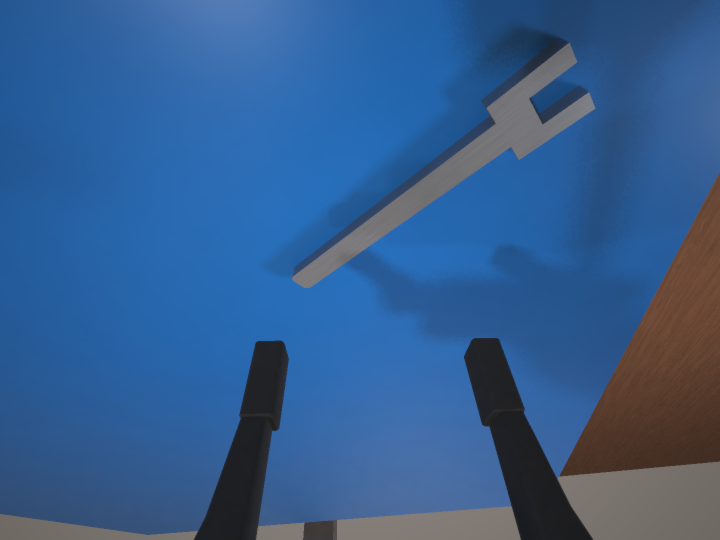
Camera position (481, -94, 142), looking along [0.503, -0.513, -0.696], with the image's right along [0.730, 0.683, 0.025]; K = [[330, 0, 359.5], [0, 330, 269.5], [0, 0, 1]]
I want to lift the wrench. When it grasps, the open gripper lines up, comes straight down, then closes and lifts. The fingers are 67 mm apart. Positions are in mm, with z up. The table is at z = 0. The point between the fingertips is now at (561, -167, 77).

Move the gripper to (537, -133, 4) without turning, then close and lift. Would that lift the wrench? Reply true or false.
false

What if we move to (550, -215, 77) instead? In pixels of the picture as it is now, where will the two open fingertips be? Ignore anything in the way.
(199, 385) and (357, 383)

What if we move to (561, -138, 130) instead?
(331, 515) and (638, 506)
